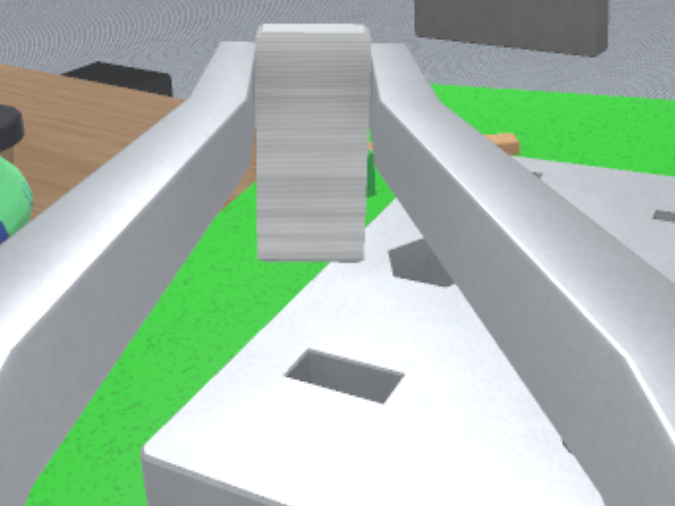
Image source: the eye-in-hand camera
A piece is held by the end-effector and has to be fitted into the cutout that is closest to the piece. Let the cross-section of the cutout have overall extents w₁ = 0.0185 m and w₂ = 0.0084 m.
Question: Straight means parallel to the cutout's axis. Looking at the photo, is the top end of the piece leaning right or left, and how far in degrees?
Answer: Right, 4°

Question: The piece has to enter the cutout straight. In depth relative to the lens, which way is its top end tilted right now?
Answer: Toward the lens

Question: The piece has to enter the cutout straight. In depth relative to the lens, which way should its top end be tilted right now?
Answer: Away from the lens

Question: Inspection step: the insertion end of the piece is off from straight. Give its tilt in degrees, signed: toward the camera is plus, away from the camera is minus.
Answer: -2°

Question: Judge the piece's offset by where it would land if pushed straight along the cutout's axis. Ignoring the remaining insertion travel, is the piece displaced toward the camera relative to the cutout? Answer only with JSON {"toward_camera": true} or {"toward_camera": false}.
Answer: {"toward_camera": true}

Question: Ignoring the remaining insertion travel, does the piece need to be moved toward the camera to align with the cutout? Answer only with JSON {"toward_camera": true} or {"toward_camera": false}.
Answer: {"toward_camera": false}

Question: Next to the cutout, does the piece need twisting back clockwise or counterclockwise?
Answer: clockwise

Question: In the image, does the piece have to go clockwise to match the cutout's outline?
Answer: Yes.

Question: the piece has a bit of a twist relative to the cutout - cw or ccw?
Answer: ccw

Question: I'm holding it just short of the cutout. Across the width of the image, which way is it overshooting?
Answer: To the left.
